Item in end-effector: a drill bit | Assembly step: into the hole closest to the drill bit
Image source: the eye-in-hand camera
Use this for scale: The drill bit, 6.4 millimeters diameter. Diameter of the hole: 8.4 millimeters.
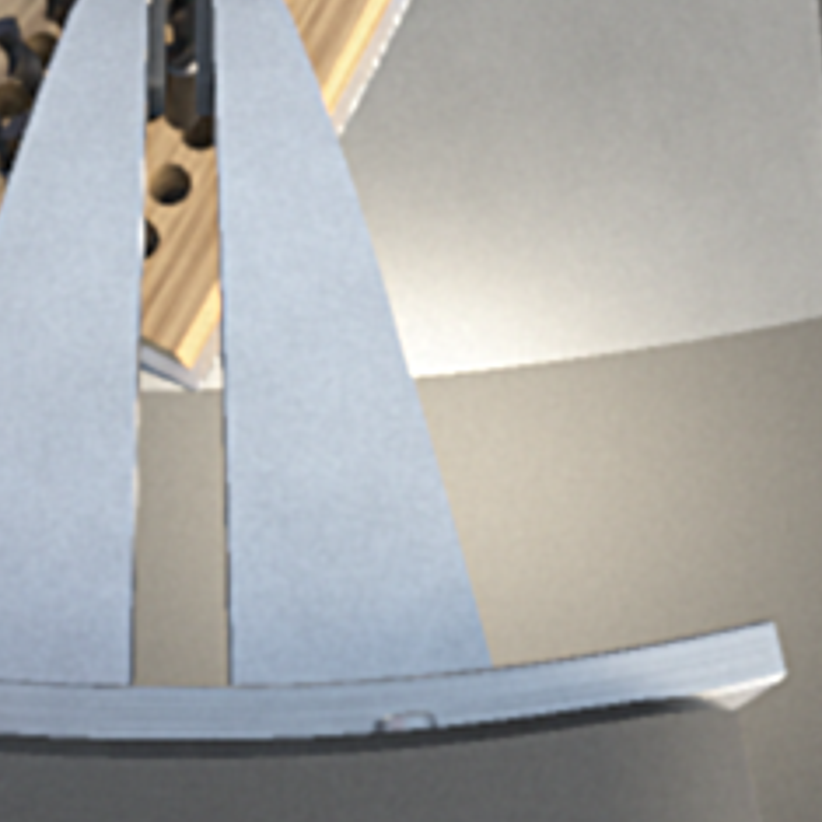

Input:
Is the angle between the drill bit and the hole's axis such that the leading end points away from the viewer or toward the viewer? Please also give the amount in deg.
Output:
away, 2°

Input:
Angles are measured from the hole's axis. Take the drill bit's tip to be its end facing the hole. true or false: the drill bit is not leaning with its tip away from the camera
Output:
false

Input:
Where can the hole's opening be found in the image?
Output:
(201, 130)

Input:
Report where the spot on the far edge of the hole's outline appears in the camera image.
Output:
(194, 110)

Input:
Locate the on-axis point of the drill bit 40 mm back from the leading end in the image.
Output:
(181, 22)

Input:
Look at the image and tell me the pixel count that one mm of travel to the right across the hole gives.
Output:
5.4

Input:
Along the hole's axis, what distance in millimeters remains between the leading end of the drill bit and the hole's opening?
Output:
8.6 mm

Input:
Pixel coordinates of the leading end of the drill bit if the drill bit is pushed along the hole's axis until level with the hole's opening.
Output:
(186, 131)
